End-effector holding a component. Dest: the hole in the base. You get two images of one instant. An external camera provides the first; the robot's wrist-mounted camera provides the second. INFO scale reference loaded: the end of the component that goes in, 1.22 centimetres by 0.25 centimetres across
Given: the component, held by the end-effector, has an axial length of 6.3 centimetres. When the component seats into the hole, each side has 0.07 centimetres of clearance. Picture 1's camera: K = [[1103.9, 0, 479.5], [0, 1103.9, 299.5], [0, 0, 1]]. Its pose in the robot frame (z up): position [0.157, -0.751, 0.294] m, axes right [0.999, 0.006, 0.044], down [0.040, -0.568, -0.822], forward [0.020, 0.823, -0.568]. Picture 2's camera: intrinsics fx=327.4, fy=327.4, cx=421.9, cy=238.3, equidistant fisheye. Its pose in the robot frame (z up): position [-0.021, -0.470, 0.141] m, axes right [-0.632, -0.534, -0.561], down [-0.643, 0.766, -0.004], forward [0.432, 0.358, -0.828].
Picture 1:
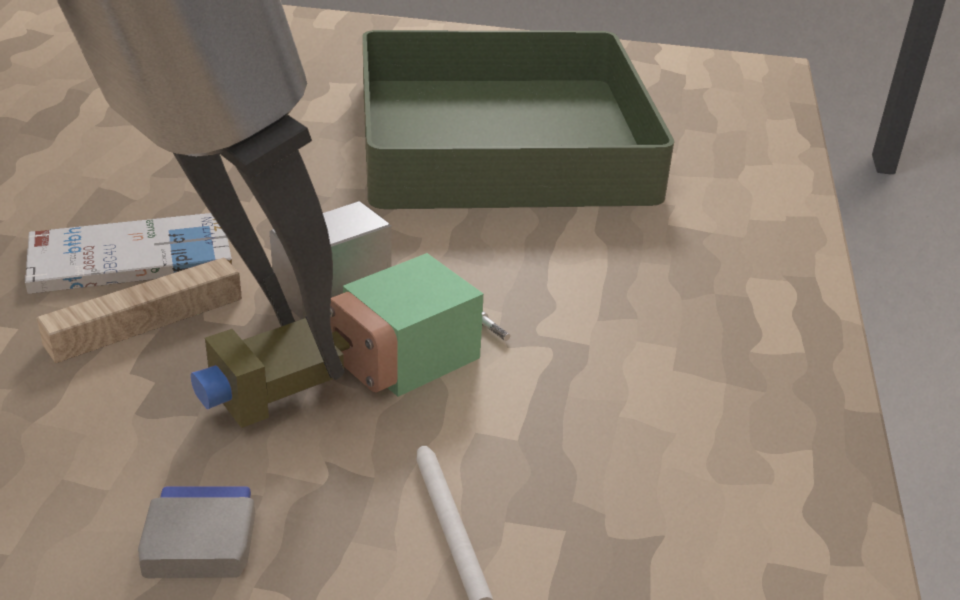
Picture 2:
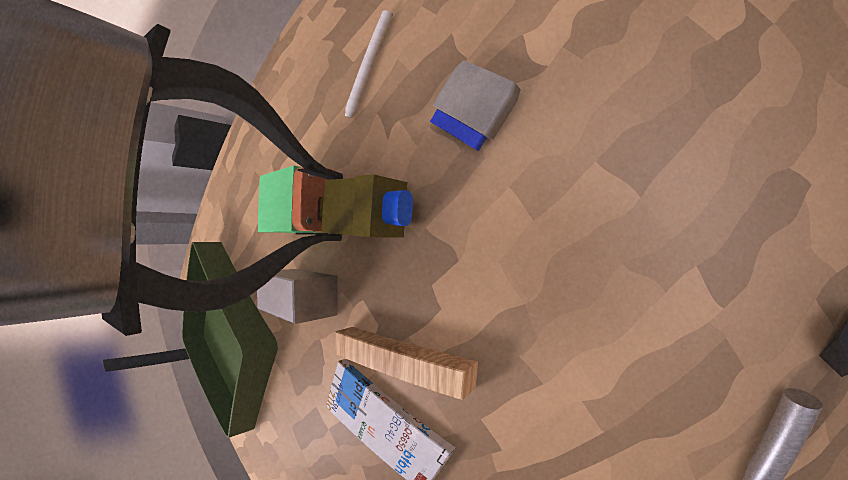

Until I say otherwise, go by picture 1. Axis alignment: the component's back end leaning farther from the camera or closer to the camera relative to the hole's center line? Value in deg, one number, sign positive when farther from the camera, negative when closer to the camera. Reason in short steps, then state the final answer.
If it were straight, the component would be seen about 64° from end-on
It's seen about 68° from end-on
Its back end leans 68 - 64 = 4° farther from the camera, so its leading end points closer to the camera
Answer: +4
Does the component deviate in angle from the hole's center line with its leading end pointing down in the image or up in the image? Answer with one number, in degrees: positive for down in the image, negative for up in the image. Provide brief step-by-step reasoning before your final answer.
Leading end at (342, 339)
50 mm back along its center line: (230, 380)
If it were straight, that would be at (234, 385)
The difference has a component of 6.5 px up in the image
At about 2.57 px/mm, that's 6.5 / 2.57 = 2.5 mm
Its back end leans asin(2.5 / 50) = 3° that way, so its leading end points down in the image
Answer: +3
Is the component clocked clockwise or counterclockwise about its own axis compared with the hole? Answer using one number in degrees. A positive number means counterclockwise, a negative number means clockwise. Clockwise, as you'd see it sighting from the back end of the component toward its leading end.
0
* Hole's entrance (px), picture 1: (342, 337)
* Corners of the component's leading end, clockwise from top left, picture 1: (336, 330), (349, 344), (349, 349), (336, 335)
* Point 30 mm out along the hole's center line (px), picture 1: (279, 363)
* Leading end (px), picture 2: (321, 206)
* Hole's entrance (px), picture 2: (320, 209)
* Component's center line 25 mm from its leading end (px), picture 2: (350, 207)
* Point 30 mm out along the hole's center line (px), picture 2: (355, 206)
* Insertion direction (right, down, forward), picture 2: [-0.83, 0.00, 0.56]
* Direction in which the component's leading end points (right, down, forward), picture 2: [-0.82, -0.08, 0.56]
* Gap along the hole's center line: 1.0 mm
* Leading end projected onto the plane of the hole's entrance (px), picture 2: (320, 206)
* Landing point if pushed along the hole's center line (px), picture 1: (344, 338)
